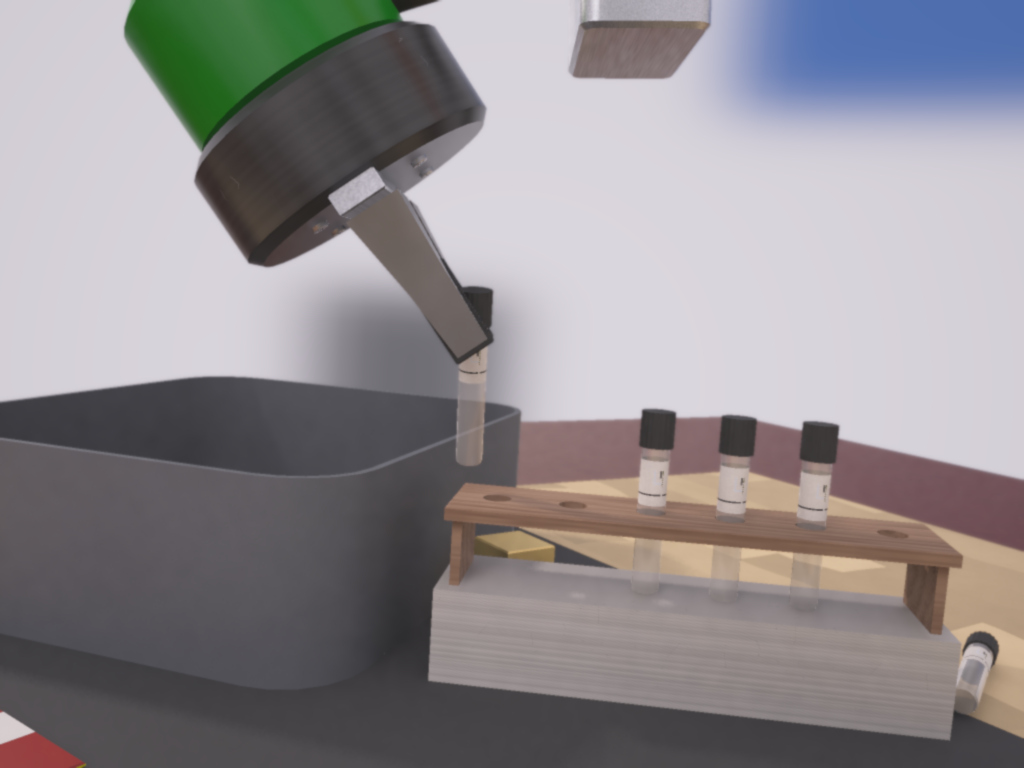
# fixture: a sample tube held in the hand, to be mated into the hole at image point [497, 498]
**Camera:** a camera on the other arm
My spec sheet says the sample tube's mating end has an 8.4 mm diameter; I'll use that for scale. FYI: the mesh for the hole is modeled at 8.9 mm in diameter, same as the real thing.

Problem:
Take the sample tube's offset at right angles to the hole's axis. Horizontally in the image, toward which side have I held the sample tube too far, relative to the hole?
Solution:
The left.

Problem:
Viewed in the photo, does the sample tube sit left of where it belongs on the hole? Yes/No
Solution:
Yes

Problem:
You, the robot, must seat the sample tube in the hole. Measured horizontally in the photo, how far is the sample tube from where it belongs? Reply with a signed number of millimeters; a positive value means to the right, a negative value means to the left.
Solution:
-9.6 mm

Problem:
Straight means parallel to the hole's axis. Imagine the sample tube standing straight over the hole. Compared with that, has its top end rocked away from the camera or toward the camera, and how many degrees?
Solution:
Toward the camera, 11 degrees.

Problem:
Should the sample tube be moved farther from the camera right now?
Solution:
No

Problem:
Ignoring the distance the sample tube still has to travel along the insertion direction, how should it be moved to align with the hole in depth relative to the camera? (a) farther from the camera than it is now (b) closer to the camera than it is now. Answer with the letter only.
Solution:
b

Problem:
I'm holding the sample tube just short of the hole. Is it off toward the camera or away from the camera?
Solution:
It's off away from the camera.
